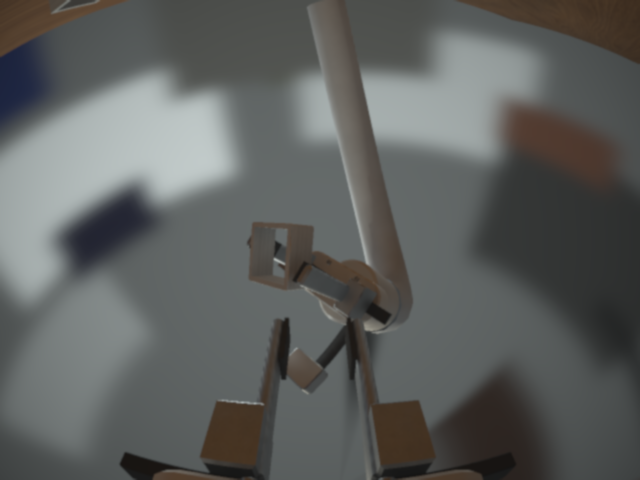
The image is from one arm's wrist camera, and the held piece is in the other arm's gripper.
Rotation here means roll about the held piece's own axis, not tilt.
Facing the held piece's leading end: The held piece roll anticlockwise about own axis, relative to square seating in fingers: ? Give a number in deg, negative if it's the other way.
18
